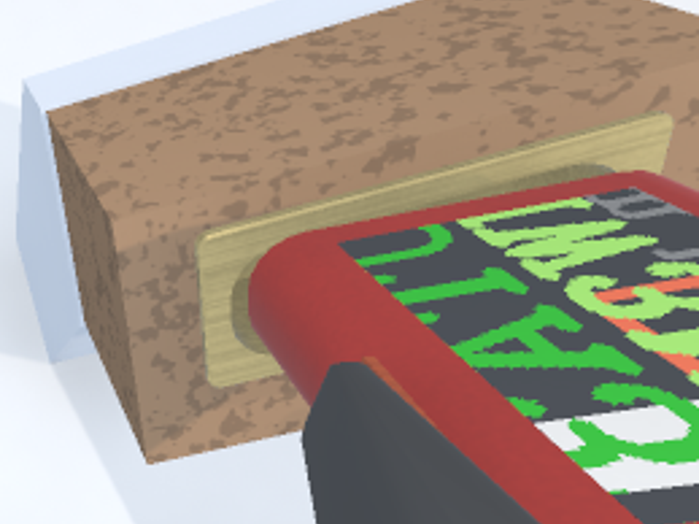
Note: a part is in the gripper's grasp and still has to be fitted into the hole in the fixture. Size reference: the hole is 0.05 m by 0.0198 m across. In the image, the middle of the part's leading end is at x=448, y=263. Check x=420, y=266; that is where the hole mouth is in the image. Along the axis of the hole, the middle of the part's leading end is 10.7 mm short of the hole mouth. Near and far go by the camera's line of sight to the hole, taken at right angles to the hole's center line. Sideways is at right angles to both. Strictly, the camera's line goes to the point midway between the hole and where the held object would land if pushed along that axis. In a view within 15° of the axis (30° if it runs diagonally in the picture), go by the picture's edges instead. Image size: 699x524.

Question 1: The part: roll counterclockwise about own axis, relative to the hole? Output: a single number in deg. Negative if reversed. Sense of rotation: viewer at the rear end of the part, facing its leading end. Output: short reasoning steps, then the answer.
Across its leading end, its midline runs from x=252, y=297 to x=661, y=225
Matched to the hole, that would run from x=252, y=307 to x=663, y=214
So it's rolled about 3° clockwise
Answer: -3
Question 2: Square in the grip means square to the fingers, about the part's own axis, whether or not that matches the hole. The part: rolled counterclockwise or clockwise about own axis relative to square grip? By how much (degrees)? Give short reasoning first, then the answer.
Across its leading end, its midline runs from x=252, y=297 to x=661, y=225
Square in the fingers, that would run from x=258, y=254 to x=642, y=272
So it's rolled about 15° counterclockwise
Answer: 15° counterclockwise
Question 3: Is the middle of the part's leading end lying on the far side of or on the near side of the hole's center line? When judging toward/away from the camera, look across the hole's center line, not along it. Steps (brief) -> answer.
Leading end at x=448, y=263, hole at x=420, y=266
Gap along the axis ≈ 10.7 mm
Pushed straight in, it lands at x=400, y=223
Its miss has a component of 46.8 px to the near side
Scale that way ≈ 5.82 px/mm
Offset = 46.8 / 5.82 = 8.0 mm
Answer: near side
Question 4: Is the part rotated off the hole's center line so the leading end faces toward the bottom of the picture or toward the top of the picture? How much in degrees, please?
1° down
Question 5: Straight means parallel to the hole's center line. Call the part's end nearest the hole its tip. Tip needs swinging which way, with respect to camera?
Toward the camera.
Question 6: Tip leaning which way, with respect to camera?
Away from the camera.
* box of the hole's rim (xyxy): [230, 165, 627, 353]
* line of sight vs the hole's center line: 44°
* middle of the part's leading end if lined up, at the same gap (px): x=468, y=308
